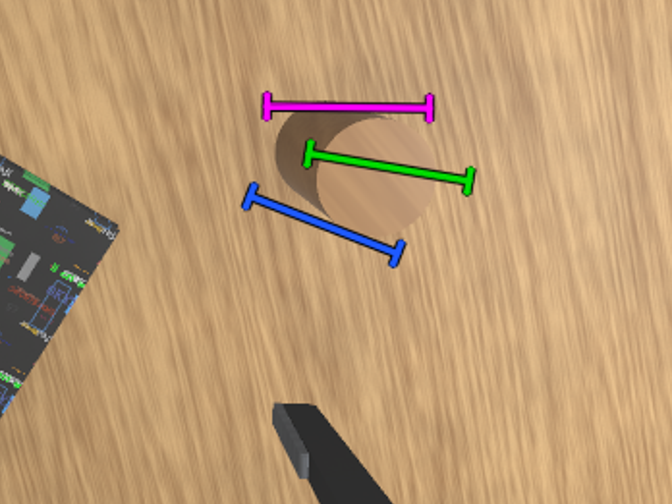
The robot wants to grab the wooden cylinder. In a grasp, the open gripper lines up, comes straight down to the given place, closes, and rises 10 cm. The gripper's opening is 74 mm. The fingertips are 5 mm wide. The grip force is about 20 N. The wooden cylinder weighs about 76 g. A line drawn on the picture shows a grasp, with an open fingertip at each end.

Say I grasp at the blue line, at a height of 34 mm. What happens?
The fingers miss it, and close on air.
